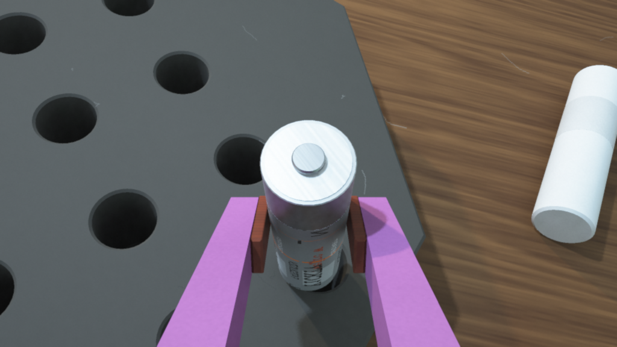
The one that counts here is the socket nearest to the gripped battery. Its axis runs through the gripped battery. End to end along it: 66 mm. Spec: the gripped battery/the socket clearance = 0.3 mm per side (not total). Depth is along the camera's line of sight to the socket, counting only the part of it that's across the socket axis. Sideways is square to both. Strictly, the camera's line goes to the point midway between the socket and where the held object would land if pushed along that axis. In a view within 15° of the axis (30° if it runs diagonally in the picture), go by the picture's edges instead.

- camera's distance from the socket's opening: 16.2 cm
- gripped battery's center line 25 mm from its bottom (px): (308,232)
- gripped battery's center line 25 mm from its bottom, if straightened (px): (323,226)
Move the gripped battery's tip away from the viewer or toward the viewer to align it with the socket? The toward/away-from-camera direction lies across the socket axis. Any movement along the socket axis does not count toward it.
away
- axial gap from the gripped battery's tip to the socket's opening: 3.8 mm
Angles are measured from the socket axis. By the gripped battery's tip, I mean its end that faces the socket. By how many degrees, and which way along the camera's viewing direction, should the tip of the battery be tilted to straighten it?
7° toward the camera
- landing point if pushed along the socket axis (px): (306,265)
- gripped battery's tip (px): (308,260)
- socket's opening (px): (317,261)
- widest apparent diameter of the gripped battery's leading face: 61 px
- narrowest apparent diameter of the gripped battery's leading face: 59 px
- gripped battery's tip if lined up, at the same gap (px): (320,256)
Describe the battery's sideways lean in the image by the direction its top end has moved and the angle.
Left, 7°
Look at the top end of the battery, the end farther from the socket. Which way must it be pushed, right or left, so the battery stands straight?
Right
